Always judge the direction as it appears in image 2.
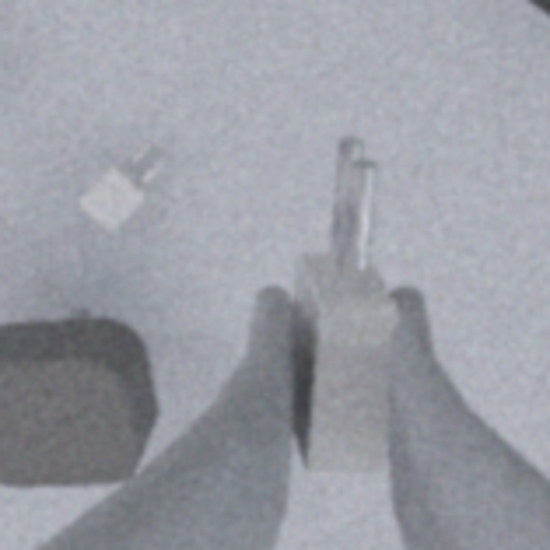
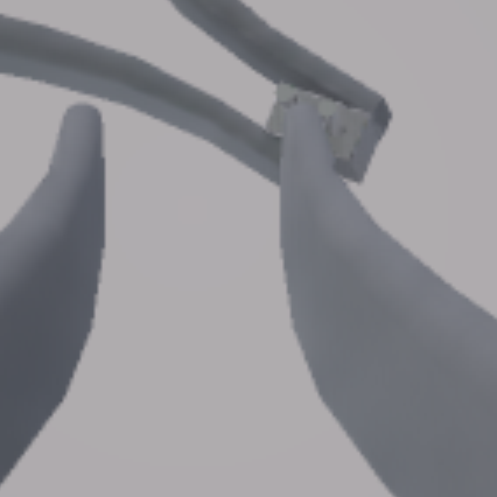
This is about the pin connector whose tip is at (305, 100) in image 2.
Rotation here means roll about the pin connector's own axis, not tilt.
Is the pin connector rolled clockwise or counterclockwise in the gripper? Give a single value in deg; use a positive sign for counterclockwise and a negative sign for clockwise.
+10
